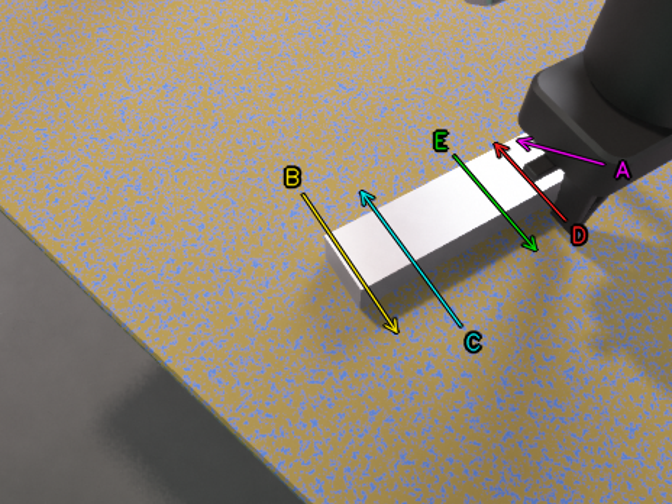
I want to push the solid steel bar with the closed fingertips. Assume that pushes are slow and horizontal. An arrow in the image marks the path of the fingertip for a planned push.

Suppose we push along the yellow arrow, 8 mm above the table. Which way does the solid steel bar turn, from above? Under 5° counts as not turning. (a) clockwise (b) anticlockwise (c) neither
b
